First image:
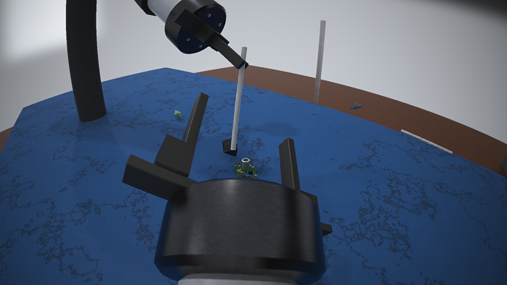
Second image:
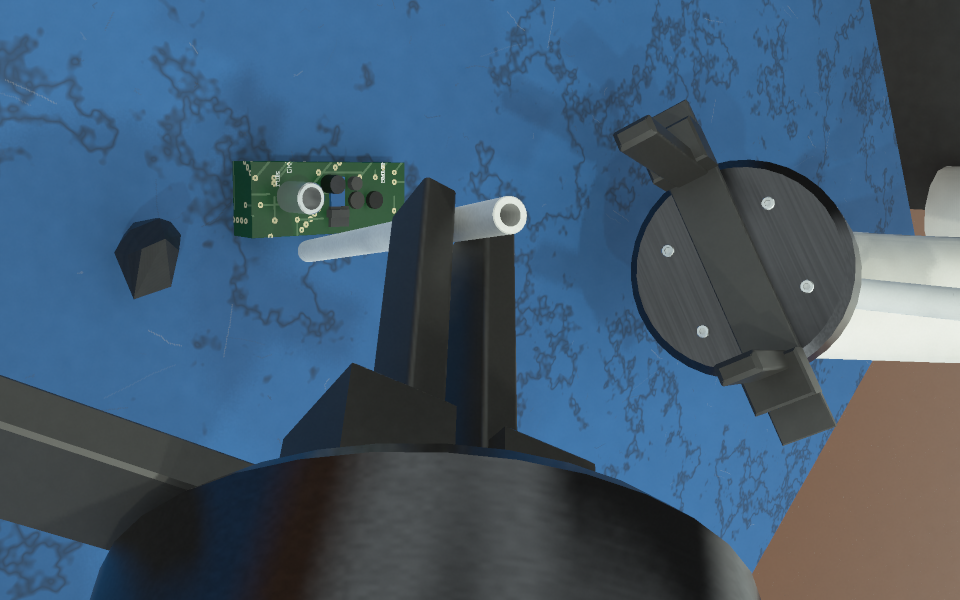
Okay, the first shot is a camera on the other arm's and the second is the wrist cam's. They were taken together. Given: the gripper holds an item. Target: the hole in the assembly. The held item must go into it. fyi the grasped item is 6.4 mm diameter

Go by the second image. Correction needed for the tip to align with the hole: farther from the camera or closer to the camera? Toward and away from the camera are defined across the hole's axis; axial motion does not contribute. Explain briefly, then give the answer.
The second image: tip at x=308, y=251, hole at x=311, y=198
The first image: tip at x=233, y=149, hole at x=245, y=159
Let g be the gap along the axis, d the offset away from the second image's camera, and s the offset downward in the second image
s ≈ 15.7 mm
In the second image it looks 0.1 mm out along the axis: 0.56 g + 0.82 d - 0.04 s = 0.1
In the first image it looks 12.5 mm out along the axis: 0.84 g - 0.54 d - 0.01 s = 12.5
Solving: g = 10.9 mm, d = -6.5 mm
=> farther
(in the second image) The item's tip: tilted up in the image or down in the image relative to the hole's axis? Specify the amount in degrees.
6° down
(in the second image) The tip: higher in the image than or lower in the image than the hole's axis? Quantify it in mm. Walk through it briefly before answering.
Tip at x=308, y=251, hole at x=311, y=198
Gap along the axis ≈ 10.9 mm
Pushed straight in, it lands at x=287, y=248
Its miss has a component of 52.0 px down in the image
Scale that way ≈ 3.31 px/mm
Offset = 52.0 / 3.31 = 15.7 mm
=> 15.7 mm lower
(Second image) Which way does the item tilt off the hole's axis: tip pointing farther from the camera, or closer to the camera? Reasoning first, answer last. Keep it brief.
If it were straight, the item would be seen about 34° from end-on
It's seen about 15° from end-on
Its tail end leans 34 - 15 = 19° closer to the camera, so its tip points farther from the camera
=> farther
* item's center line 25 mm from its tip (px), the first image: x=235, y=129
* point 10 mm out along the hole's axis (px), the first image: x=245, y=153
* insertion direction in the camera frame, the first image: [-0.02, 0.88, 0.47]
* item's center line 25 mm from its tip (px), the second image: x=333, y=246
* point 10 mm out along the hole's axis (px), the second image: x=331, y=200
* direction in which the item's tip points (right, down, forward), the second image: [-0.43, 0.00, 0.90]
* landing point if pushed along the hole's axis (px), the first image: x=233, y=157
